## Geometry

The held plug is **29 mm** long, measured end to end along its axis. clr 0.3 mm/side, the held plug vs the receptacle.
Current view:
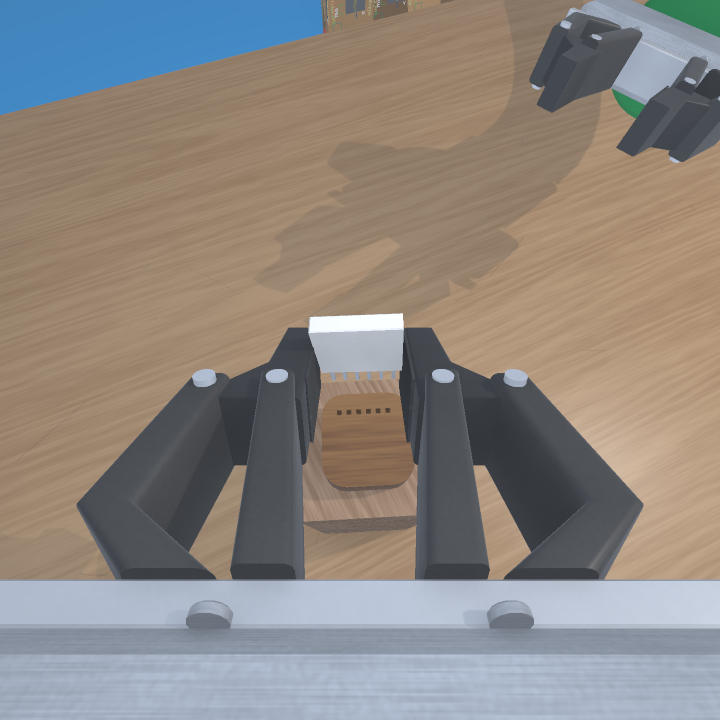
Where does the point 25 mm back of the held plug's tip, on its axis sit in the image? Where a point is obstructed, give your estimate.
[357, 332]

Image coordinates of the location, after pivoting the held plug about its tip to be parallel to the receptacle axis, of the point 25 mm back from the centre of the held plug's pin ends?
[364, 338]

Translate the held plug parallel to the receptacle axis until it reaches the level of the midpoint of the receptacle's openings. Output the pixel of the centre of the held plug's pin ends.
[362, 409]

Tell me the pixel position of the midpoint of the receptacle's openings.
[363, 411]

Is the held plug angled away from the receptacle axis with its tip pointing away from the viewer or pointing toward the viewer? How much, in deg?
Toward, 4°

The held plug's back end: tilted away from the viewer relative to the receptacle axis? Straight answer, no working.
Yes

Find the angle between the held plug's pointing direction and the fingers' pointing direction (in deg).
60°

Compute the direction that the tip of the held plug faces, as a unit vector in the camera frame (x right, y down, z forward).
[0.07, 0.48, 0.88]

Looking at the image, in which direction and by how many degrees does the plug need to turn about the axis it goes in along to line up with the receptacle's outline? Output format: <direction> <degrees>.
counterclockwise 3

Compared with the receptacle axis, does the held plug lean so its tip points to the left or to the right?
Right

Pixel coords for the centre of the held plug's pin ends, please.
[363, 378]

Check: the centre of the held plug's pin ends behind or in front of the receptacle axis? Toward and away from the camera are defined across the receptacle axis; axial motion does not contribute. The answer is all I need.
Behind

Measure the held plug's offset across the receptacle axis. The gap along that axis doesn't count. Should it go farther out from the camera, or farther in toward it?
Farther in toward the camera, 1 mm.

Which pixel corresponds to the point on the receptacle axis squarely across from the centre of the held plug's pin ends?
[364, 380]

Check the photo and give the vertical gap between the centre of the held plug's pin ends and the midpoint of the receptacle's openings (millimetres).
30 mm
